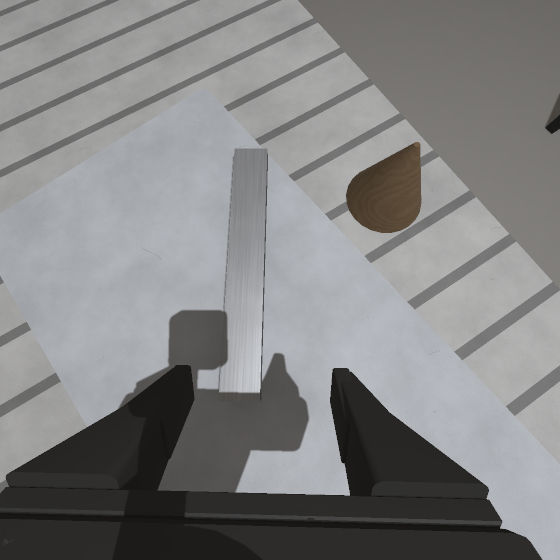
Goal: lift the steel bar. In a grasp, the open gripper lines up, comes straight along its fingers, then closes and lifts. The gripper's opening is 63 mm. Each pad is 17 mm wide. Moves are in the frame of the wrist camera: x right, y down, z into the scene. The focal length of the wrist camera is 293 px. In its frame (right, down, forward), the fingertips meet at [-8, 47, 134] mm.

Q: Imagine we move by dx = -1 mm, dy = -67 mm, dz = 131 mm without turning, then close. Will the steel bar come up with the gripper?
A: No

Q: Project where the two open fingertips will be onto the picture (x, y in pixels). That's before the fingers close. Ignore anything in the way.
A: [235, 257] and [305, 258]

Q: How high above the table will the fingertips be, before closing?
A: 10 mm

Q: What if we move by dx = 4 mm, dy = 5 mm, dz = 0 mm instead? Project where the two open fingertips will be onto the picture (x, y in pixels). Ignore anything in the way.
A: [202, 392] and [340, 395]

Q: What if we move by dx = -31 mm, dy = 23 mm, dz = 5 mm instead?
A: [130, 428] and [262, 431]

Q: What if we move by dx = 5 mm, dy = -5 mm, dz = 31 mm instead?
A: [218, 354] and [330, 356]

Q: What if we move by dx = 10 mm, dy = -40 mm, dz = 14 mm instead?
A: [220, 293] and [345, 294]

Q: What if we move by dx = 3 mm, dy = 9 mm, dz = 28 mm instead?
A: [214, 381] and [328, 383]

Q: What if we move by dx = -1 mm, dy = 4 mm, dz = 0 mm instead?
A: [190, 390] and [328, 393]

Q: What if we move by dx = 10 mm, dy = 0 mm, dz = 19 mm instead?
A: [222, 369] and [343, 372]

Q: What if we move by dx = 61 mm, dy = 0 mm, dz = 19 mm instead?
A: [320, 369] and [441, 372]
